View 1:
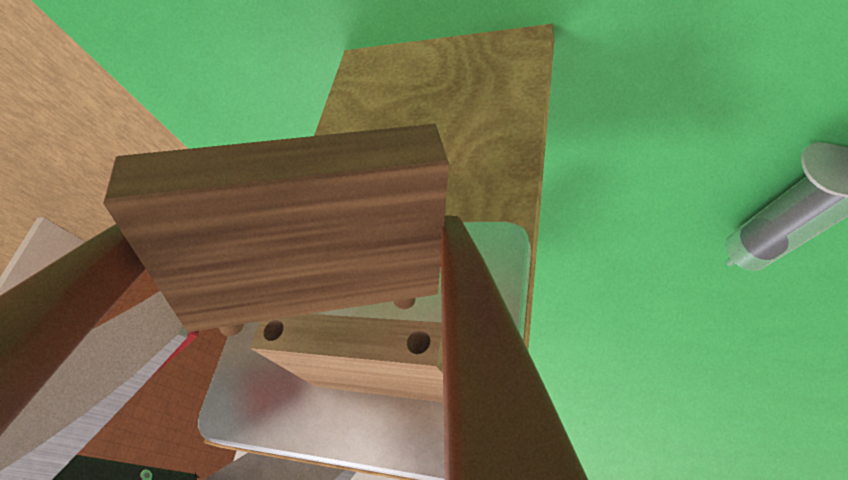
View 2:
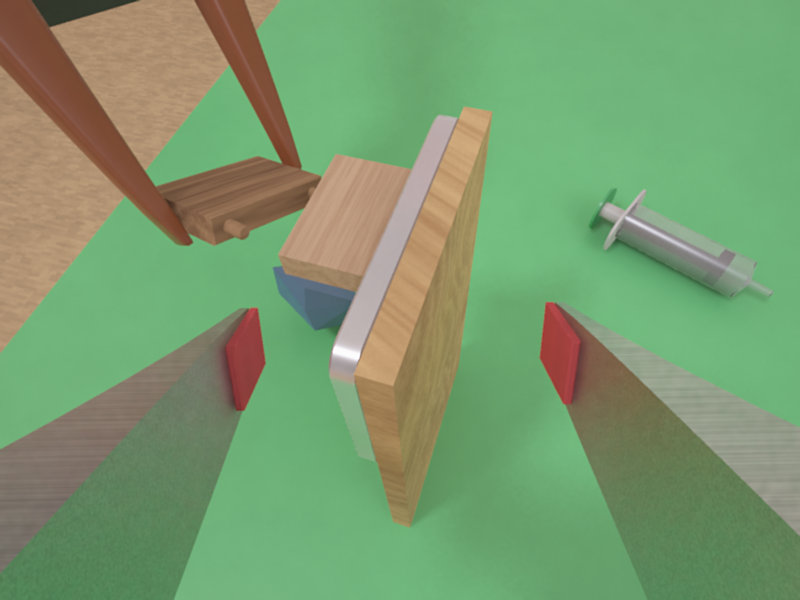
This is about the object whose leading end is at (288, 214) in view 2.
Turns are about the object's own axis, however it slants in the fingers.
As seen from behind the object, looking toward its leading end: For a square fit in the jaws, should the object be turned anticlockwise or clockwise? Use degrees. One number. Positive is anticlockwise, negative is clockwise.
-13
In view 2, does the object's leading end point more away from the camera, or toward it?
Toward
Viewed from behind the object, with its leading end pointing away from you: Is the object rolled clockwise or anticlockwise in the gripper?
Anticlockwise
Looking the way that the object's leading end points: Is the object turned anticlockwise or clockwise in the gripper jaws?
Anticlockwise
